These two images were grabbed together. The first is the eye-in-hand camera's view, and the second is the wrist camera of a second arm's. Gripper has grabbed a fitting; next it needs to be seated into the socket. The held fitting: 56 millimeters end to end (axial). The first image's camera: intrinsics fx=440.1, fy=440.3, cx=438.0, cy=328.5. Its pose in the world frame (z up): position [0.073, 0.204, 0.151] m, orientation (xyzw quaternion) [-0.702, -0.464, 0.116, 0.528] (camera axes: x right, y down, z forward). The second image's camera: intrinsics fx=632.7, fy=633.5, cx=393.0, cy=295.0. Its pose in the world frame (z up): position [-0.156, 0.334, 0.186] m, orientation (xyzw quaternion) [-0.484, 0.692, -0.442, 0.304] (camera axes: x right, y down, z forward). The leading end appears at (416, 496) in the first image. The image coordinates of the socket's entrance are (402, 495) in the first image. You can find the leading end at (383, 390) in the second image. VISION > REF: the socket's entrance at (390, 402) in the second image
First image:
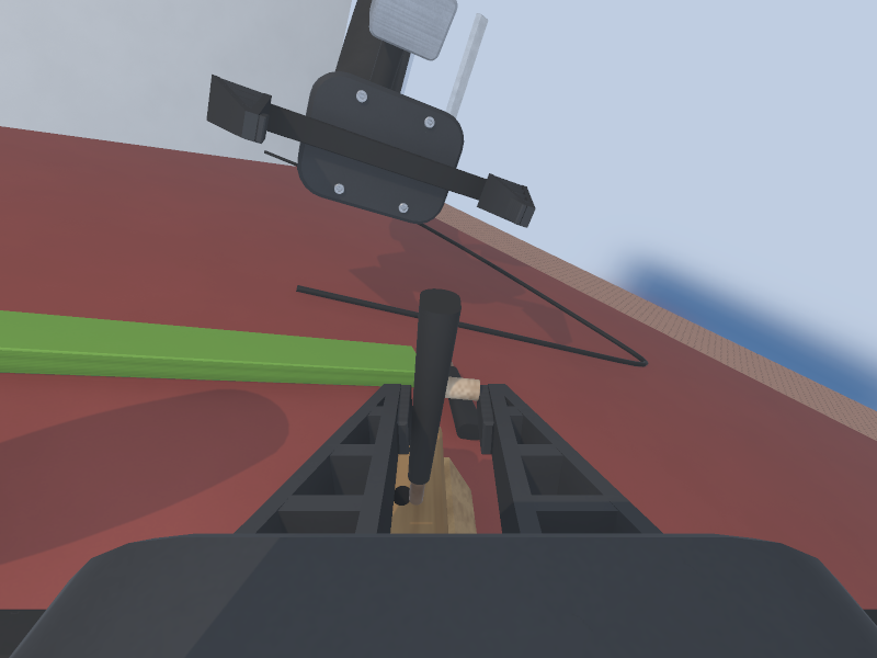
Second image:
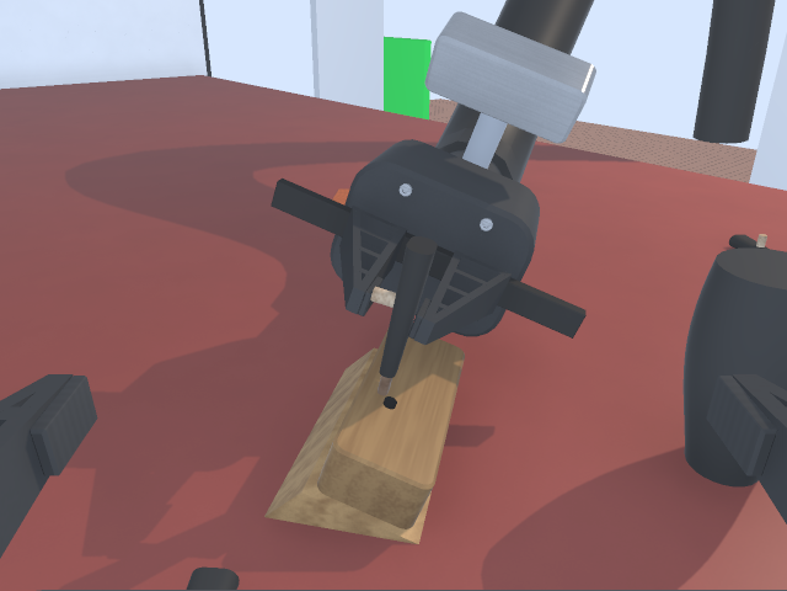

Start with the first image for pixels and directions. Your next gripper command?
Swing the fitting's rear end 6° left, pivoting on its leading end. Twist it 2° counterclockwise, as seen from its rear end. Move the fitting 3.7 mm left and 2.4 mm away from the camera. Then push it straight in.
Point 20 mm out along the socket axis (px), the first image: (399, 437)
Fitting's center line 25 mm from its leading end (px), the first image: (425, 420)
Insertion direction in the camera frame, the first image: [0.00, 0.89, 0.45]
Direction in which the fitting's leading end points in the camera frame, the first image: [-0.11, 0.89, 0.44]
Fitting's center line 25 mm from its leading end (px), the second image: (399, 330)
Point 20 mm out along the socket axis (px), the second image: (409, 357)
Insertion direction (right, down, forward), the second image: [-0.33, 0.82, 0.46]
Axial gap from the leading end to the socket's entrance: 1.9 mm
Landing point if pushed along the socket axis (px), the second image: (381, 394)
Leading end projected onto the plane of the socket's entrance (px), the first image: (416, 501)
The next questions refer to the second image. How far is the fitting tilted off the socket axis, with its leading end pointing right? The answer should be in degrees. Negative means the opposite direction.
6
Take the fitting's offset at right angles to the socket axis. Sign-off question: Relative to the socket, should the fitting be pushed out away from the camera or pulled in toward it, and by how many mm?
In toward the camera, 2.2 mm
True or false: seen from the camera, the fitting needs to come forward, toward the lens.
True
